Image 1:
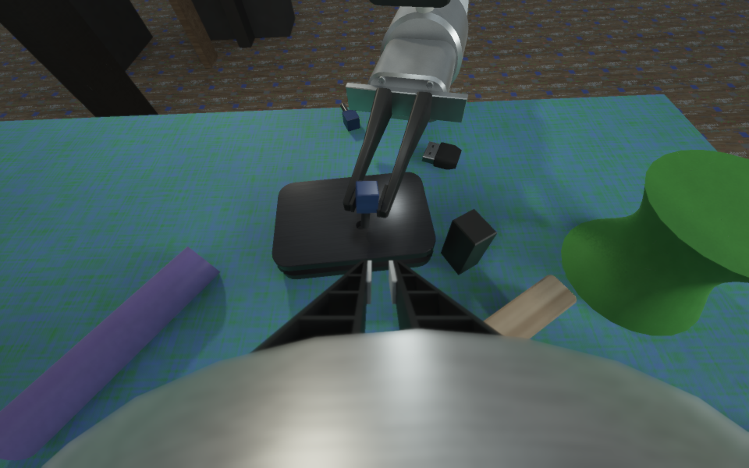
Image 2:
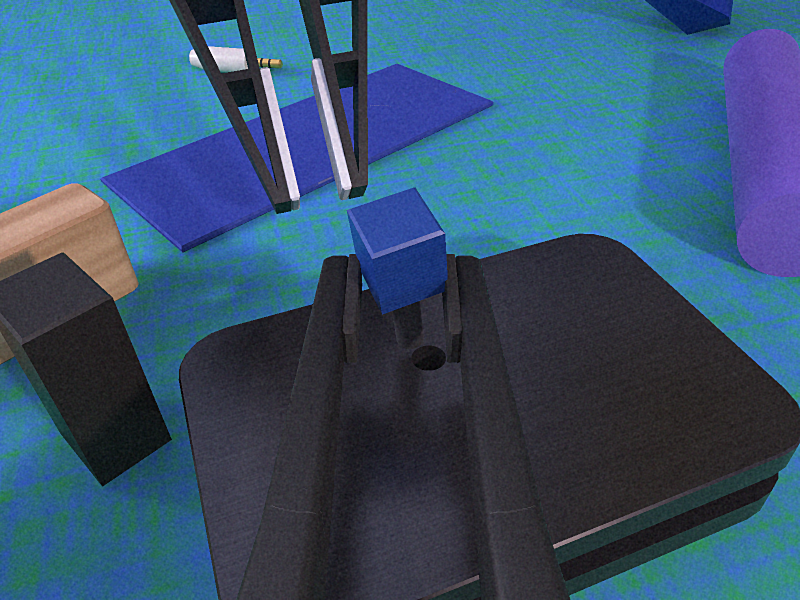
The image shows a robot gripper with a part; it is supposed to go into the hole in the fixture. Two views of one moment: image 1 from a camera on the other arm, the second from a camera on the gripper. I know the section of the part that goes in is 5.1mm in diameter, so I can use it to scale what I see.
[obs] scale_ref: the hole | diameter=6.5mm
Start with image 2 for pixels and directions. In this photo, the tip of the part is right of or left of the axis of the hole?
Left
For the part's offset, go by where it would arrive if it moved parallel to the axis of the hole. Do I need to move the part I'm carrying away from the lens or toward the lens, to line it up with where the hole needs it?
I need to move it toward the lens.
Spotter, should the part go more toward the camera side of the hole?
Yes
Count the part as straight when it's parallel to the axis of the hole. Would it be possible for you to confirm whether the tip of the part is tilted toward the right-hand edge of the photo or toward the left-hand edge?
It is tilted toward the right-hand edge.
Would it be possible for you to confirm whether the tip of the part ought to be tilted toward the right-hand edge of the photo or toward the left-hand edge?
It ought to be tilted toward the left-hand edge.
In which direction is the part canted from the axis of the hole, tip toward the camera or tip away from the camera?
Away
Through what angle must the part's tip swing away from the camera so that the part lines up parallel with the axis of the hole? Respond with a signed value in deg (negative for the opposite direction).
-9
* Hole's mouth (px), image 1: [361, 225]
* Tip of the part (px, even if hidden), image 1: [365, 225]
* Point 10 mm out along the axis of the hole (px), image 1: [359, 215]
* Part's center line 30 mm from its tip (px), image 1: [367, 188]
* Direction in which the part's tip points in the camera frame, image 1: [-0.07, 0.63, 0.77]
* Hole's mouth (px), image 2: [428, 357]
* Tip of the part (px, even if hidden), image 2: [410, 339]
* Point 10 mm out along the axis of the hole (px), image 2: [428, 318]
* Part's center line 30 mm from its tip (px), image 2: [394, 222]
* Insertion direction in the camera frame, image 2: [0.03, 0.75, 0.66]
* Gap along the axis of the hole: 3 mm
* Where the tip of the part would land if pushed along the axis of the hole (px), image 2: [410, 351]
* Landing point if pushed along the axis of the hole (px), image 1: [365, 228]
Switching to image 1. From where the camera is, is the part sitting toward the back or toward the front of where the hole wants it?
front
